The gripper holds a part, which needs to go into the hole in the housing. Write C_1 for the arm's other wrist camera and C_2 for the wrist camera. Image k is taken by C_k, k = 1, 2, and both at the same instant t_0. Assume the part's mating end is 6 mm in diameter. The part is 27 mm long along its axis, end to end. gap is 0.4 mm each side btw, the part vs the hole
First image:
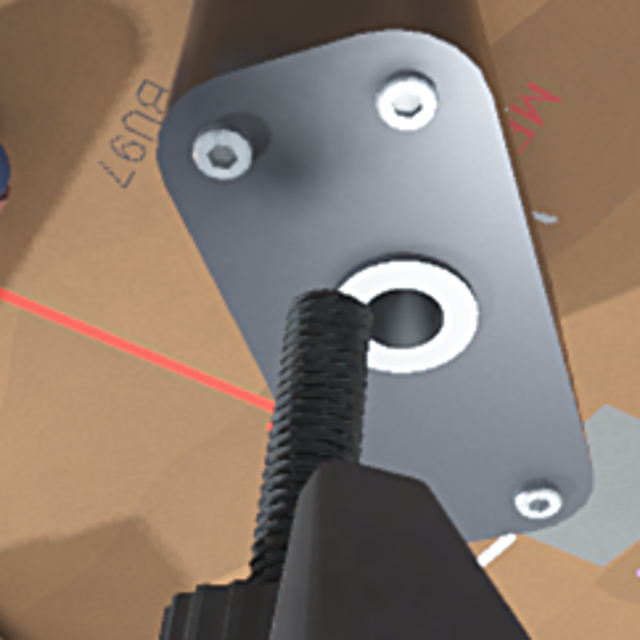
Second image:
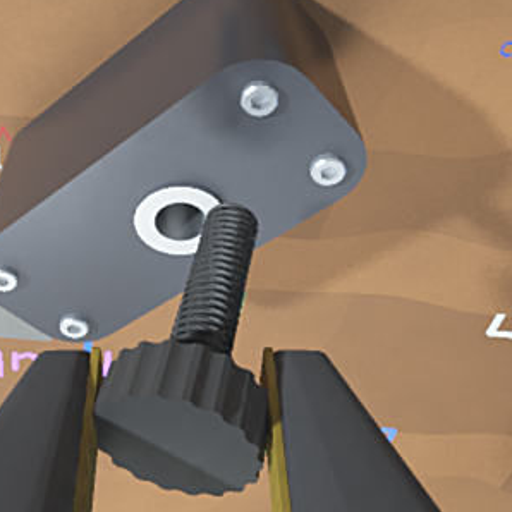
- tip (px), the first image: (330, 312)
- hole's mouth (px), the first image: (402, 319)
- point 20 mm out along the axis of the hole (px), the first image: (413, 527)
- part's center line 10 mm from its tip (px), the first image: (314, 442)
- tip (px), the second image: (232, 221)
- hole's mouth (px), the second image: (180, 222)
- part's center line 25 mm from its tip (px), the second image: (179, 427)
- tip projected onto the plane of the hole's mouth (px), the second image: (228, 170)
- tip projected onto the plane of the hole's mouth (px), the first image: (332, 232)
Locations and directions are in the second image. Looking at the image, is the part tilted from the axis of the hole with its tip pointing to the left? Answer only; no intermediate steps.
no
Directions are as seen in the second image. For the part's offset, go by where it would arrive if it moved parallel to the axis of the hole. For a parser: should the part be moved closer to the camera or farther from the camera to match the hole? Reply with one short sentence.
It should be moved farther from the camera.
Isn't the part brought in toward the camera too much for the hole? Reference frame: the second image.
Yes
